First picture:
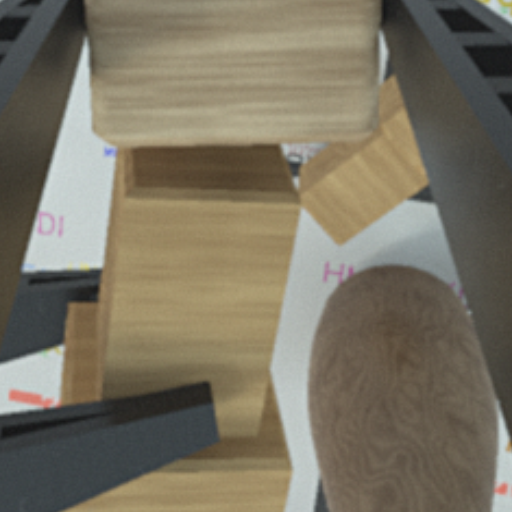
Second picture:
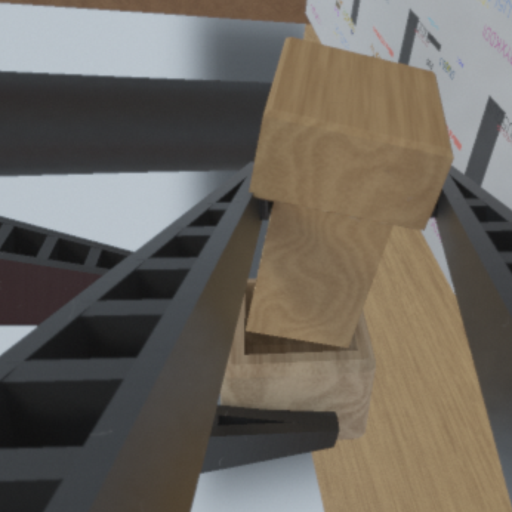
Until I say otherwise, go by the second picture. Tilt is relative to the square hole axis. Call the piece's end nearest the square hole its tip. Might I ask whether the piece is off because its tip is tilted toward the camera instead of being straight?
No
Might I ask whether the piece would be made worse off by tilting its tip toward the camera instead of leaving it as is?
No
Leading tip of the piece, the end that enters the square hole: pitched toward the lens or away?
Away
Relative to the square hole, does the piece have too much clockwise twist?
Yes.
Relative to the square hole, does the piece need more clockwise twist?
No.
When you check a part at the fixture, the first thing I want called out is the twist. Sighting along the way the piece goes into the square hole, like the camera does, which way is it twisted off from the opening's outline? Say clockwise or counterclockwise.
clockwise
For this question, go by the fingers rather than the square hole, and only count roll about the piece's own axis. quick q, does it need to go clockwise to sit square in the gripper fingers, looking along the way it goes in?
no
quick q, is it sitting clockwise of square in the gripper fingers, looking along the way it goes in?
yes
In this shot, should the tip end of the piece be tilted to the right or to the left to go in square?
It should be tilted to the right.
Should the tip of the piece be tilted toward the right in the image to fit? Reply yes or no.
yes
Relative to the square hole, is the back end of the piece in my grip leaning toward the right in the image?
Yes
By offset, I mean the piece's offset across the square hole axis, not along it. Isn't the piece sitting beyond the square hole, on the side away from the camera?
No
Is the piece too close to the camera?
Yes.
